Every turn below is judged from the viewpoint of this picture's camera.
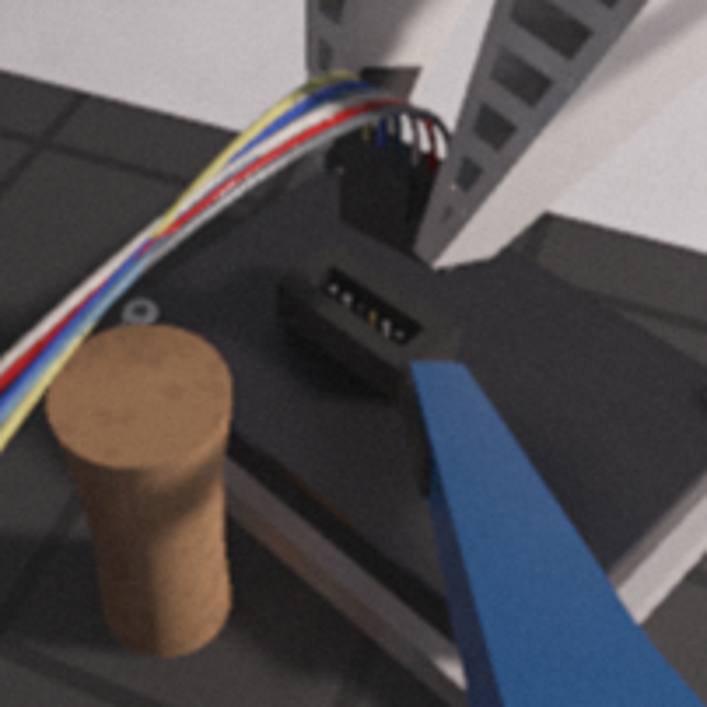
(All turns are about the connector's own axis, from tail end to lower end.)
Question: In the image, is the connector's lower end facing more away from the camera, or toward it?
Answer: Away
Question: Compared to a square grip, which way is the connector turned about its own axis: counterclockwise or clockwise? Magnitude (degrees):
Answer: Counterclockwise, 18.2 degrees
